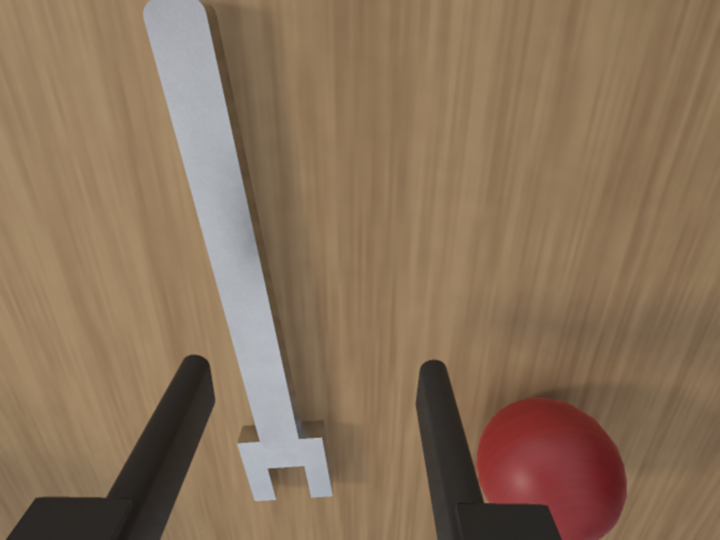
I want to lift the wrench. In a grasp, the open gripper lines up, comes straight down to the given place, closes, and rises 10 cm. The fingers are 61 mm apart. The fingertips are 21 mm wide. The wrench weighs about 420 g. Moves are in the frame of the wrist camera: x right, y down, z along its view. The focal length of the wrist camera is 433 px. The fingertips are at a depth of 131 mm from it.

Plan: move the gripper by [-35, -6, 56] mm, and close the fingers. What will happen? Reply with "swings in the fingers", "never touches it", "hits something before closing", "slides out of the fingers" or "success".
success
